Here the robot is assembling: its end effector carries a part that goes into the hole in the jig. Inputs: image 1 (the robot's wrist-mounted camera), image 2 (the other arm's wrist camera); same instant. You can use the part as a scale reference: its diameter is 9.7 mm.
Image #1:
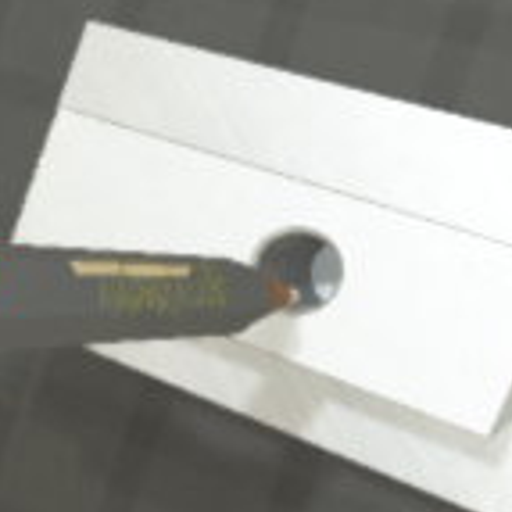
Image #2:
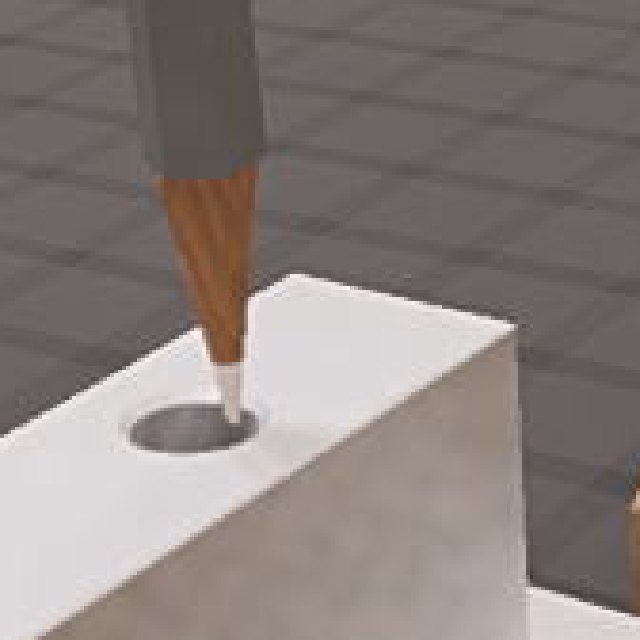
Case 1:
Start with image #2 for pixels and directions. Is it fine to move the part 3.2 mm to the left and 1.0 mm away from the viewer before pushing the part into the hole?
No. Tilt the part's rear end 4° away from the viewer, pivoting on its leading end. Then make that move, and guide it straight in.
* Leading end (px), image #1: (295, 295)
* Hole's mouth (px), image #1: (295, 271)
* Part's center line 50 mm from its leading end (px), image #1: (143, 295)
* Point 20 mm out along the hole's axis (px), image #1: (255, 269)
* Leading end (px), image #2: (234, 420)
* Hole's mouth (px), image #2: (194, 420)
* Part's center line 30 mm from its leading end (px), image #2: (195, 76)
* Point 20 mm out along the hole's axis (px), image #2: (175, 187)
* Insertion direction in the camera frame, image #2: [0.07, 0.95, 0.29]
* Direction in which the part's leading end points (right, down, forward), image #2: [0.10, 0.93, 0.36]
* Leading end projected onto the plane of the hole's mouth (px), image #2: (234, 422)
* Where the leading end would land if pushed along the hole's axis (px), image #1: (295, 295)
